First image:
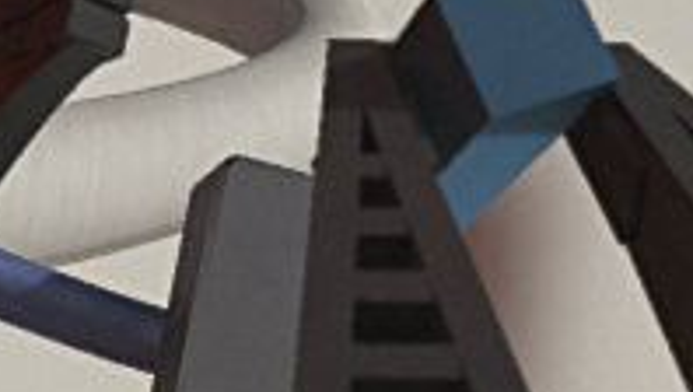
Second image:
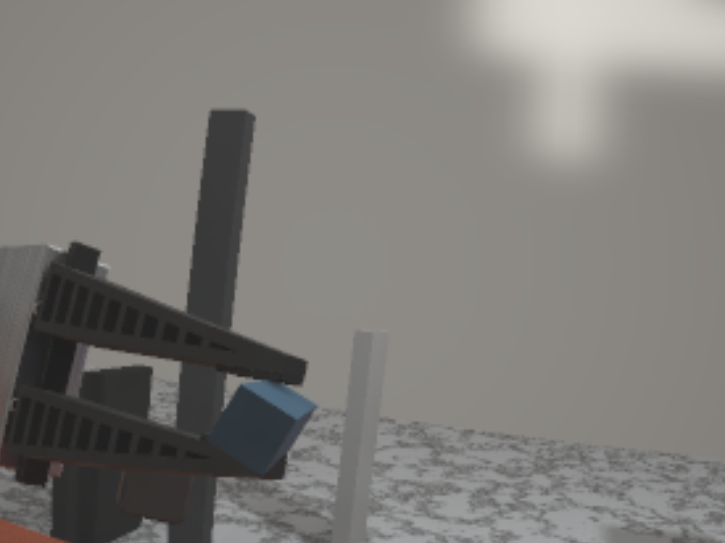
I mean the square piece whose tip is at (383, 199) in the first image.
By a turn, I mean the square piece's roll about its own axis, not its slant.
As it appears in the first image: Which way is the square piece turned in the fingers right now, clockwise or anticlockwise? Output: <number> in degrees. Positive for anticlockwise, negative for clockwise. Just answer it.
20
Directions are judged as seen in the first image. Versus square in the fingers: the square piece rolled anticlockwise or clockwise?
Anticlockwise
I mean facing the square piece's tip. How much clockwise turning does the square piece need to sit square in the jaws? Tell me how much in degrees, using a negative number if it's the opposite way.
-20
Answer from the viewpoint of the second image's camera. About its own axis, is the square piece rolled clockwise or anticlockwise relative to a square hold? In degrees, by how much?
Clockwise, 20°
